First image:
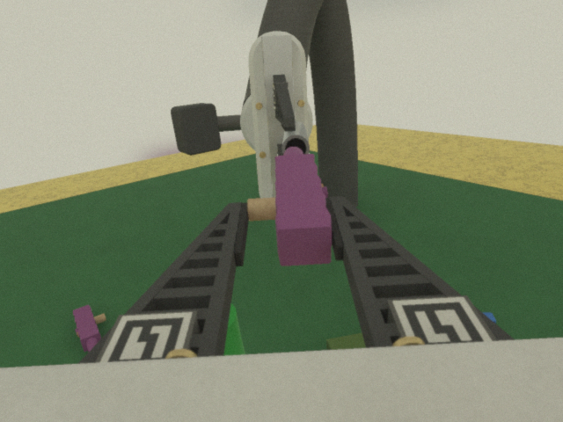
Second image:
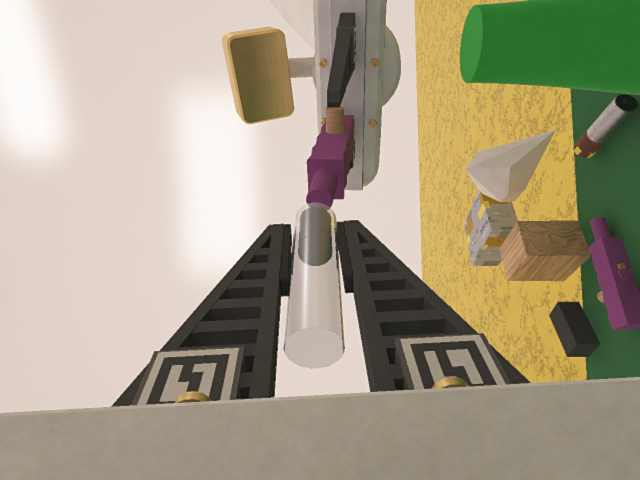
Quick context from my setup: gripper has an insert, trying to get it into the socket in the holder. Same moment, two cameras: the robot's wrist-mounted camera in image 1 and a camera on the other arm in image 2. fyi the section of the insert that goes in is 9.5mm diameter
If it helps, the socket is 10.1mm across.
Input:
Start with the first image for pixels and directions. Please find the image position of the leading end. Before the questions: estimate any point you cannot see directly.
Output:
(293, 156)
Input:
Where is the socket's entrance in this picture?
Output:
(295, 148)
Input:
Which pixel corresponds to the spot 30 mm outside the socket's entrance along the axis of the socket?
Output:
(296, 162)
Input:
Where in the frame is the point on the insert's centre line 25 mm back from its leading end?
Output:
(296, 177)
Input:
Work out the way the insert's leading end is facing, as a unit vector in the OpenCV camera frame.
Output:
[-0.02, -0.48, 0.88]
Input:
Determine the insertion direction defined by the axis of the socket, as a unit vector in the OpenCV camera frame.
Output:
[0.03, -0.35, 0.93]
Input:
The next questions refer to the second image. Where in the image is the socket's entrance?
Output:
(315, 220)
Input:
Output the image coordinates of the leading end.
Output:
(319, 201)
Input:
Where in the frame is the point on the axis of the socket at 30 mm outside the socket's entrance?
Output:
(315, 178)
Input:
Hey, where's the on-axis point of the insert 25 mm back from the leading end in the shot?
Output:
(328, 171)
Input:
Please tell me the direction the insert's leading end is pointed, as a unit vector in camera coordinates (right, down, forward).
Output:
[-0.14, 0.54, -0.83]
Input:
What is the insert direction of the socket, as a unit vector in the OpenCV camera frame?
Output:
[0.00, 0.58, -0.82]
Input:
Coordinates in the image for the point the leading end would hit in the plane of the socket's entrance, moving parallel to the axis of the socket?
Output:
(319, 217)
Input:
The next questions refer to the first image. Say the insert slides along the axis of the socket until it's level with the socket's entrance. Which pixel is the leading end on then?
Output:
(293, 151)
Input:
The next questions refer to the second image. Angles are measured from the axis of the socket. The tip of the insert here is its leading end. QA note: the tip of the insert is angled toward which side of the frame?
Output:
Left
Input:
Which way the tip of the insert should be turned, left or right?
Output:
It should be turned to the right.
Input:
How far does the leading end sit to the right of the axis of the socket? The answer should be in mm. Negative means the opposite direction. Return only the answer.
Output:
1.2
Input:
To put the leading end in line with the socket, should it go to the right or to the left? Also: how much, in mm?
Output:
1.2 mm left
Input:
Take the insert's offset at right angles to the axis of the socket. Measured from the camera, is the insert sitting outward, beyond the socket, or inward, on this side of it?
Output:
Inward
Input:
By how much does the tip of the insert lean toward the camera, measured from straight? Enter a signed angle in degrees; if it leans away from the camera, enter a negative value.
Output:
2.0°
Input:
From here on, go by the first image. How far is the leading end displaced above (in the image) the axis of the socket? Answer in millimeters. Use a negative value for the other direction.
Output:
-1.4
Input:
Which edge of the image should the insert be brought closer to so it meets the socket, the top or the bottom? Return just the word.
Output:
top
